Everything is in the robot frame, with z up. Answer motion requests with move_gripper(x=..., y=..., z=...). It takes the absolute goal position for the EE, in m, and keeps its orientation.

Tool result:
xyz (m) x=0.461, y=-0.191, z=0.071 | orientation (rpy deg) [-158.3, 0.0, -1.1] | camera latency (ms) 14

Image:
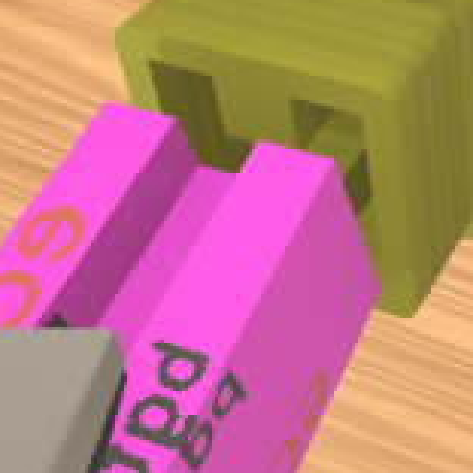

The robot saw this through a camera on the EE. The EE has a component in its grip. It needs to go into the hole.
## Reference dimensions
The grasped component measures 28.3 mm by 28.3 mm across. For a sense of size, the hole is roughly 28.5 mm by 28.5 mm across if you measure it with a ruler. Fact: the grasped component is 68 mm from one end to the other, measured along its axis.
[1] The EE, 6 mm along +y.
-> move_gripper(x=0.461, y=-0.185, z=0.071)
